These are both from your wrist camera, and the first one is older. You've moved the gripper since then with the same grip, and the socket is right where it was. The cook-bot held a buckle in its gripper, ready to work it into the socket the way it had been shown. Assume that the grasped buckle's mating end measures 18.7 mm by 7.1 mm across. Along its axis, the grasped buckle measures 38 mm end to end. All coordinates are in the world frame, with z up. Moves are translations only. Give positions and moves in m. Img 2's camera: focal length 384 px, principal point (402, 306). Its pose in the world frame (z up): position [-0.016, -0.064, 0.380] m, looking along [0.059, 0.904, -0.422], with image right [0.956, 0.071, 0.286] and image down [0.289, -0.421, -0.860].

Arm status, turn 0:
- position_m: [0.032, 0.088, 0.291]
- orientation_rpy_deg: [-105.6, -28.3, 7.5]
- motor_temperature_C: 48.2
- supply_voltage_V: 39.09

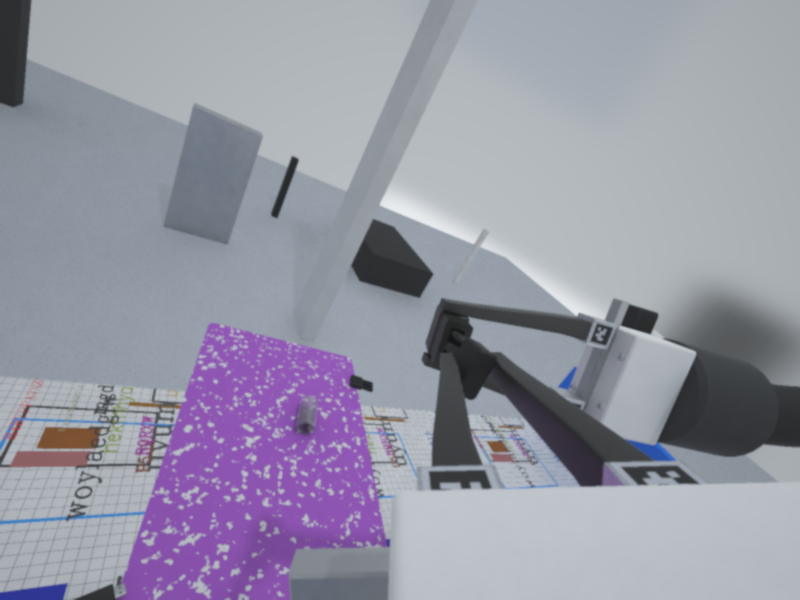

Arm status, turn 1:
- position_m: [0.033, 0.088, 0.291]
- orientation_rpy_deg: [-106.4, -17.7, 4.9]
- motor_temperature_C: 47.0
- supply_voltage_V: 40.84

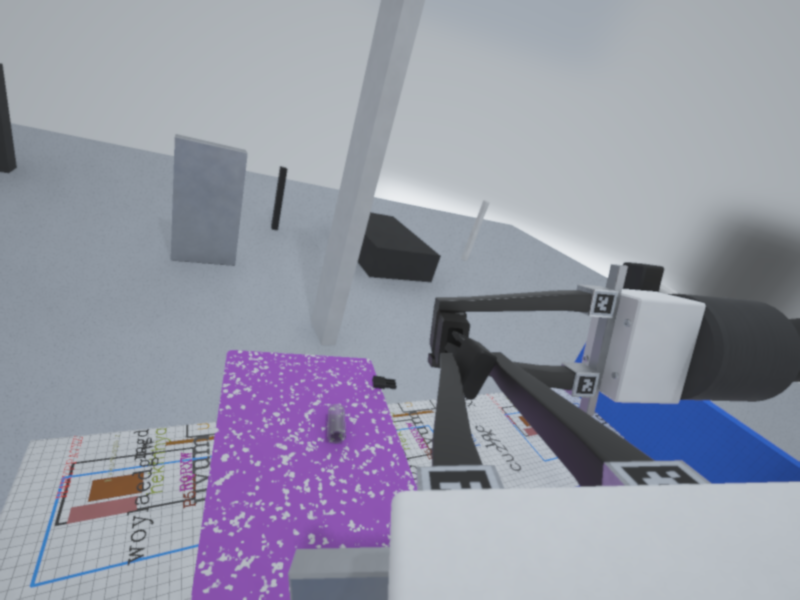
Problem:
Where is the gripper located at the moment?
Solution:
[0.033, 0.088, 0.291]
